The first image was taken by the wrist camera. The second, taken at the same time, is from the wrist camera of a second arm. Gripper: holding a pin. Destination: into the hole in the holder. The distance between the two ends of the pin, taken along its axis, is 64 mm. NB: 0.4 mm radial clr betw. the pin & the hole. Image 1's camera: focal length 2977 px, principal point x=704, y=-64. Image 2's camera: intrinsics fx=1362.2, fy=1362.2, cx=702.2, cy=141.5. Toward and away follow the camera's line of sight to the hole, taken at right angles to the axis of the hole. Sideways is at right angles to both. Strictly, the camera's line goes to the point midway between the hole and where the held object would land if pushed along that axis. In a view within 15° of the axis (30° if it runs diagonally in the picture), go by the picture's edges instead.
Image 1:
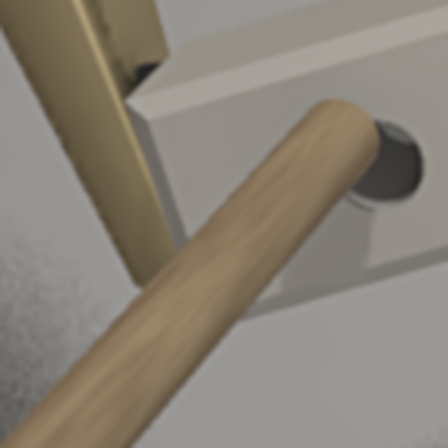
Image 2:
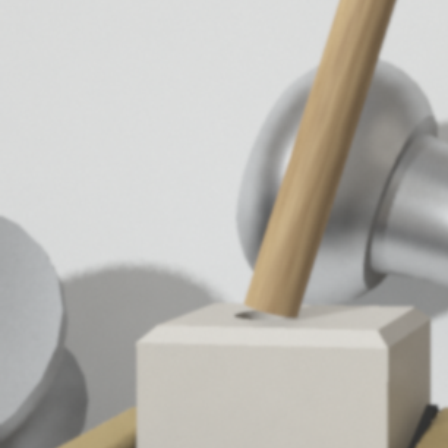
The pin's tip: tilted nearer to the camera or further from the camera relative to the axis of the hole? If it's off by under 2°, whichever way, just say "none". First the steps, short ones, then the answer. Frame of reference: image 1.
If it were straight, the pin would be seen about 16° from end-on
It's seen about 32° from end-on
Its tail end leans 32 - 16 = 16° further from the camera, so its tip points nearer to the camera
So: nearer

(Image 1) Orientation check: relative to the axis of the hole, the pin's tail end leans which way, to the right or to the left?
left

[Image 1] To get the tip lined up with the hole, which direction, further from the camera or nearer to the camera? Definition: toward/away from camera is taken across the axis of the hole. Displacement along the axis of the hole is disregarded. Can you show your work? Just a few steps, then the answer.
Image 1: tip at x=340, y=136, hole at x=377, y=166
Image 2: tip at x=270, y=310, hole at x=266, y=314
Let g be the gap along the axis, d the offset away from image 1's camera, and s the offset to the right in image 1
s ≈ -3.0 mm
In image 1 it looks -0.5 mm out along the axis: 0.27 g + 0.96 d + 0.03 s = -0.5
In image 2 it looks 0.4 mm out along the axis: 0.99 g + 0.06 d + 0.15 s = 0.4
Solving: g = 0.9 mm, d = -0.7 mm
So: further

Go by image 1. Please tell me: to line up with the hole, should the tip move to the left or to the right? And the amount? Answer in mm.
right, 3.0 mm

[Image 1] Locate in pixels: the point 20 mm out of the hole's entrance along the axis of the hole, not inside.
x=331, y=248

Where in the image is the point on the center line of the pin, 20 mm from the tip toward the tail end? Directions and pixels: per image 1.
x=218, y=274

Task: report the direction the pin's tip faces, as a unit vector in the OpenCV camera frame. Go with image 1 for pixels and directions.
[0.24, -0.34, 0.91]

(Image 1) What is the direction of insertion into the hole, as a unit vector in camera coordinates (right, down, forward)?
[0.02, -0.16, 0.99]

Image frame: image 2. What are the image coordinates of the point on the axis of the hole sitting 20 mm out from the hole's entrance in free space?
x=265, y=114

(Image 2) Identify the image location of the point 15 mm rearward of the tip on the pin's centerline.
x=317, y=163

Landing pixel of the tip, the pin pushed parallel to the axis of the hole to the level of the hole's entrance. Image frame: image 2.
x=270, y=319

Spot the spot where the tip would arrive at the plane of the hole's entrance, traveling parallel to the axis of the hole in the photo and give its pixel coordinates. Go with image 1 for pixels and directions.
x=342, y=133
